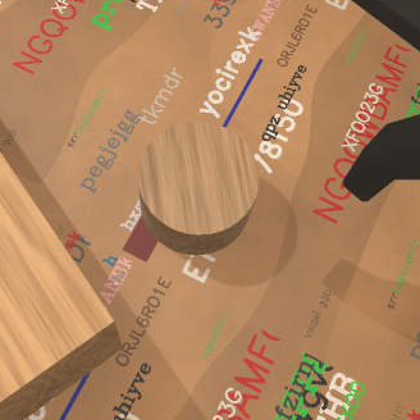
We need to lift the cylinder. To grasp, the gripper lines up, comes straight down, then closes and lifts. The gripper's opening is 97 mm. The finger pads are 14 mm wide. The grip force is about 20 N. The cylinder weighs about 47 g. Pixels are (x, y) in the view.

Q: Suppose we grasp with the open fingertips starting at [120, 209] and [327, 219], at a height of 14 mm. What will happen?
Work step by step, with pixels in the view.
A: Way in: clear.
The fingers overlap it by 20 mm from their tips.
Width at the pads: 51 mm
Once gripped, the pads press on it about 15° from head-on.
Weight: about 47 g
Center of mass: [197, 189], 11 mm horizontally from the middle of where it's gripped
The pads can hold that.
Answer: It's held firmly, and lifts cleanly.
